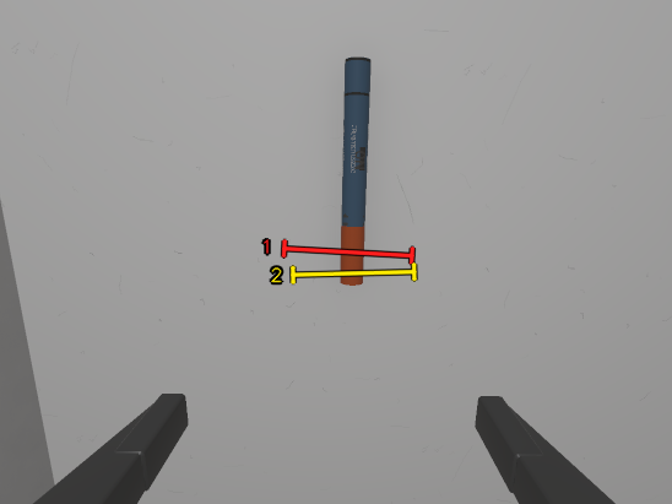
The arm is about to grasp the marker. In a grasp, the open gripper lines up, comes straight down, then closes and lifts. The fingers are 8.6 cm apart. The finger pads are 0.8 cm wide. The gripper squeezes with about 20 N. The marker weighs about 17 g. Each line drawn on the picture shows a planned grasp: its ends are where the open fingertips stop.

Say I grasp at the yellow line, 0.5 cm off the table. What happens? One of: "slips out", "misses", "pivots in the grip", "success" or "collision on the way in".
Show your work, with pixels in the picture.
Open fingertips: [293, 274] and [414, 271]
Way in: clear.
The fingers overlap it by 1.1 cm from their tips.
Width at the pads: 1.6 cm
Once gripped, the pads press on it head-on.
Weight: about 17 g
Center of mass: [354, 180], 6.4 cm horizontally from the middle of where it's gripped
The pads can hold that.
Answer: success
